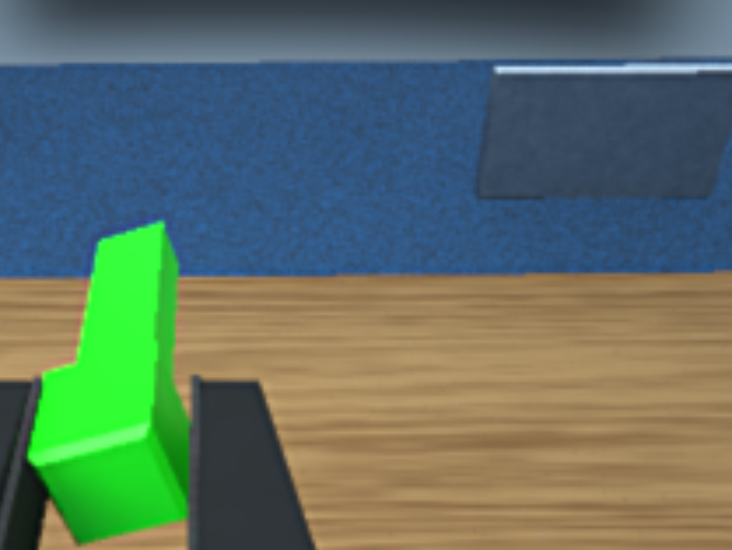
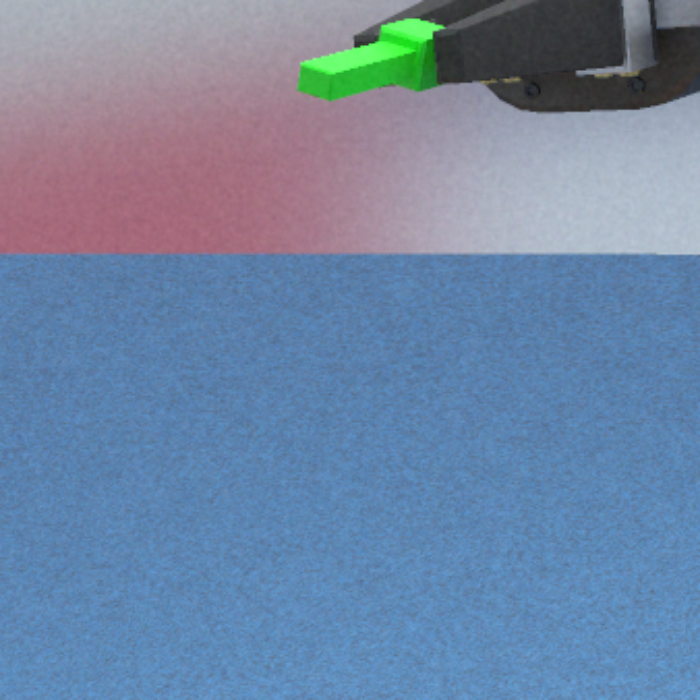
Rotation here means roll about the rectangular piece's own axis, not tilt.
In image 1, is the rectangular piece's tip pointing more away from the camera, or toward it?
away
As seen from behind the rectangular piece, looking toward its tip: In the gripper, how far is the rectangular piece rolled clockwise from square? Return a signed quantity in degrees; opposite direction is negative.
-18
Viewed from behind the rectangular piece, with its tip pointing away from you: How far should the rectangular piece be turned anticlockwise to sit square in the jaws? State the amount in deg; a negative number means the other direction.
-18
